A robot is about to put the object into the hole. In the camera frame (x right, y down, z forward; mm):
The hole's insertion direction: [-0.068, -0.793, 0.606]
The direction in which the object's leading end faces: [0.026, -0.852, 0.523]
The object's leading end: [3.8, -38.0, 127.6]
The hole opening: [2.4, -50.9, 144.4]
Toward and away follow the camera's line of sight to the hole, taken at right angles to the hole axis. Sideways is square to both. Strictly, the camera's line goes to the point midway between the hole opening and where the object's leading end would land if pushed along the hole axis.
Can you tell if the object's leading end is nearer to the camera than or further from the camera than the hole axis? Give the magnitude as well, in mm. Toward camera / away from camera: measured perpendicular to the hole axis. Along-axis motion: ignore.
nearer, 5.4 mm
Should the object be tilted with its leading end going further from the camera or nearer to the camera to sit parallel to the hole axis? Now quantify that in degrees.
further, 5°
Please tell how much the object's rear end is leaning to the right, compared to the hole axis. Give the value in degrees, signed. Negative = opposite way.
-6
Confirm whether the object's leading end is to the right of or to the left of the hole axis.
right
